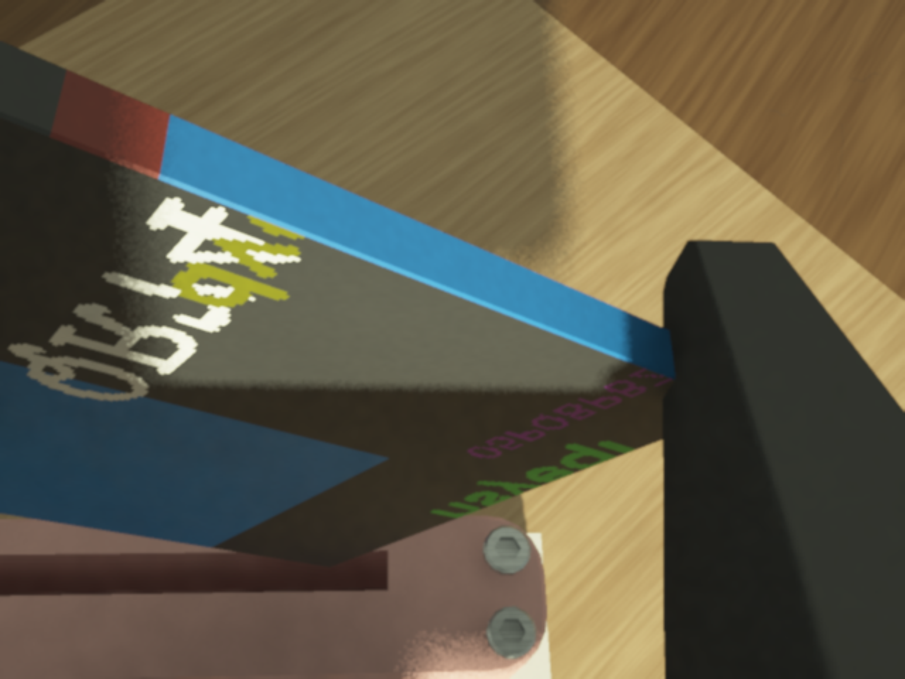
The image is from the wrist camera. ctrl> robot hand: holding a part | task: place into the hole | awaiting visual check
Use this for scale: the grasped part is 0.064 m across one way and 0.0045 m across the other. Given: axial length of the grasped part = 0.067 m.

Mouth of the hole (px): (152, 573)
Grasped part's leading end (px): (92, 509)
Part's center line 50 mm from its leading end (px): (312, 352)
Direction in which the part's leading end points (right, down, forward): [-0.62, 0.37, 0.69]
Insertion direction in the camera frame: [-0.07, 0.44, 0.90]
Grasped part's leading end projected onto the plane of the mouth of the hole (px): (142, 556)
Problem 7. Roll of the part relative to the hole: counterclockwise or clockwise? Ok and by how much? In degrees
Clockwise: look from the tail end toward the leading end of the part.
Clockwise, 1°
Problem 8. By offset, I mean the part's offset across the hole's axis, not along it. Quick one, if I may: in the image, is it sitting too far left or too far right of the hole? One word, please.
left
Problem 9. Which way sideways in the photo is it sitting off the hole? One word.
left
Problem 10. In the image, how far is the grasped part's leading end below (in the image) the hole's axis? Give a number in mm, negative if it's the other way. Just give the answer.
-2.4
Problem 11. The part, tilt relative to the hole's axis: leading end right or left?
Left
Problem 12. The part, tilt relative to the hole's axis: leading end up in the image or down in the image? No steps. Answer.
Down
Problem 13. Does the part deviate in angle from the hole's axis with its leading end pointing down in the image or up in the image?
Down
